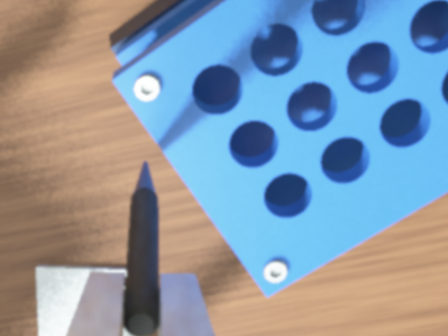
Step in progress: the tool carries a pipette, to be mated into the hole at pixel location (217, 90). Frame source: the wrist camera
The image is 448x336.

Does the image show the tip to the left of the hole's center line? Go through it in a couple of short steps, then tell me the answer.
Tip at (145, 162), hole at (217, 90)
Gap along the axis ≈ 0.2 mm
Pushed straight in, it lands at (145, 162)
Its miss has a component of 77.6 px to the left
Scale that way ≈ 4.47 px/mm
Offset = 77.6 / 4.47 = 17.4 mm
Answer: yes
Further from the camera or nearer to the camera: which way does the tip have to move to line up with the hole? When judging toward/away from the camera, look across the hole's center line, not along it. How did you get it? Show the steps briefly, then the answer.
Tip at (145, 162), hole at (217, 90)
Gap along the axis ≈ 0.2 mm
Pushed straight in, it lands at (145, 162)
Its miss has a component of 65.5 px further from the camera
Scale that way ≈ 4.34 px/mm
Offset = 65.5 / 4.34 = 15.1 mm
Answer: nearer
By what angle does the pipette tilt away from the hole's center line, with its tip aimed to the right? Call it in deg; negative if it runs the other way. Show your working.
Tip at (145, 162)
50 mm back along its center line: (142, 256)
If it were straight, that would be at (143, 256)
The difference has a component of 0.0 px to the left
At about 5.55 px/mm, that's 0.0 / 5.55 = 0.0 mm
Its rear end leans asin(0.0 / 50) = 0° that way
Answer: 0
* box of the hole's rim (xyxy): [191, 64, 242, 115]
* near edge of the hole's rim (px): (215, 64)
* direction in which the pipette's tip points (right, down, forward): [0.02, -0.47, 0.88]
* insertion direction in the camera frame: [0.02, -0.47, 0.88]
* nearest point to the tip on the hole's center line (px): (217, 90)
